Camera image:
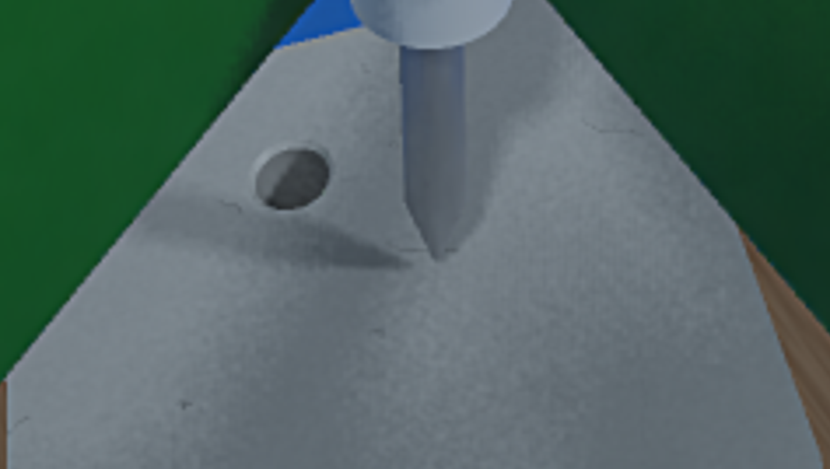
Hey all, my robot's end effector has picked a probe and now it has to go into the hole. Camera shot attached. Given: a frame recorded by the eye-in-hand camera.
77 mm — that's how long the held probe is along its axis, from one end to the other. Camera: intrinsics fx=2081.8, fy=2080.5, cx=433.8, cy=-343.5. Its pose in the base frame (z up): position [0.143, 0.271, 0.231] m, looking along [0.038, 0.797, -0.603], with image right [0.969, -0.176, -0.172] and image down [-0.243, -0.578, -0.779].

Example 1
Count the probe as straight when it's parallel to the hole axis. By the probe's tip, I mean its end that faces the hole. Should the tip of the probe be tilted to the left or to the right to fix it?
The tip should be tilted to the right.
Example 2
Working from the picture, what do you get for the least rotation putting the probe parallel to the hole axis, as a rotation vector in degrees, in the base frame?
[1, -9, 0]
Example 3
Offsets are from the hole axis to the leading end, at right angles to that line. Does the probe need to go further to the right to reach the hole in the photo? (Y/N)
N
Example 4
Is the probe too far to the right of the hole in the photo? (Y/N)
Y
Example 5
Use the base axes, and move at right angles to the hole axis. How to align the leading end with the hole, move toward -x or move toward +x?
-x
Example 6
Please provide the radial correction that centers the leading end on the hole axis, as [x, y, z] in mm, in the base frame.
[-10.2, 12.8, 0.0]
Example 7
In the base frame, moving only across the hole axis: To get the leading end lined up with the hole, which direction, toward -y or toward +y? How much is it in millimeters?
13 mm +y
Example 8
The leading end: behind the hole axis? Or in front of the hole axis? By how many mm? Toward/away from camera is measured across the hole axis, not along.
14 mm in front
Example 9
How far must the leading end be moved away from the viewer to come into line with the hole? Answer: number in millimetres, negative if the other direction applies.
14
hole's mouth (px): (290, 174)
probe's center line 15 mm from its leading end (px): (434, 121)
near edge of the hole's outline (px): (299, 203)
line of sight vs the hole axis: 40.6 degrees
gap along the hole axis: 2 mm
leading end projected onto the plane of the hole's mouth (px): (440, 271)
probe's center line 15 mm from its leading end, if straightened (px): (400, 130)
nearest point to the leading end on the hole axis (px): (286, 161)
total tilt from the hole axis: 9.5 degrees
